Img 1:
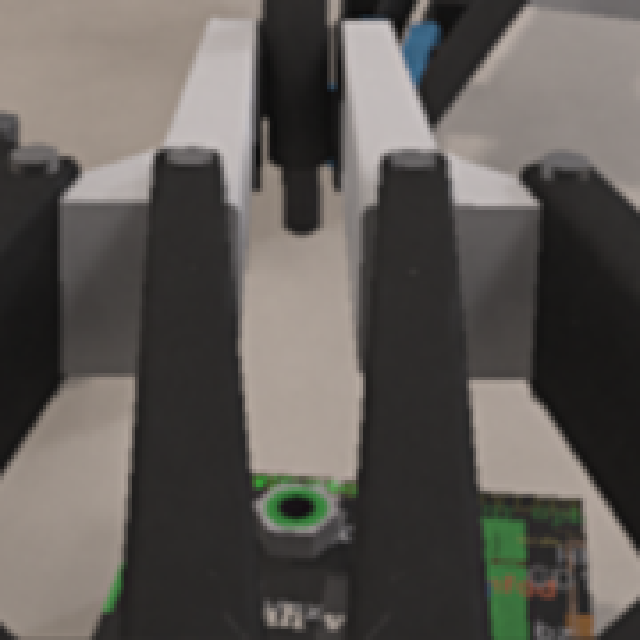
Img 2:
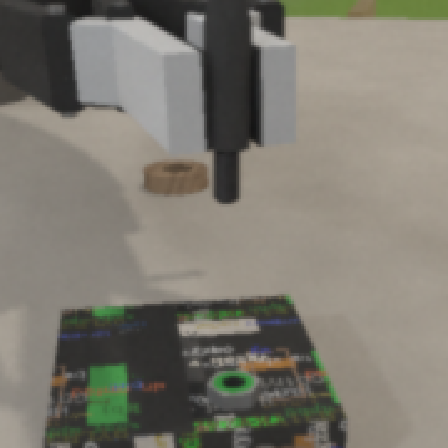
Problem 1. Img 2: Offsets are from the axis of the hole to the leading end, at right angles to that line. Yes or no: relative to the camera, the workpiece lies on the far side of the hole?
No

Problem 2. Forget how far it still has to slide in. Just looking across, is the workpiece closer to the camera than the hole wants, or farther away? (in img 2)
closer

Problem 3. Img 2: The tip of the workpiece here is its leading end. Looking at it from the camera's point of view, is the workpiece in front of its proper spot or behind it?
front

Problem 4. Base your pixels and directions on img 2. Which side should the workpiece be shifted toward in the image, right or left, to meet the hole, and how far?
Right, 0.8 mm
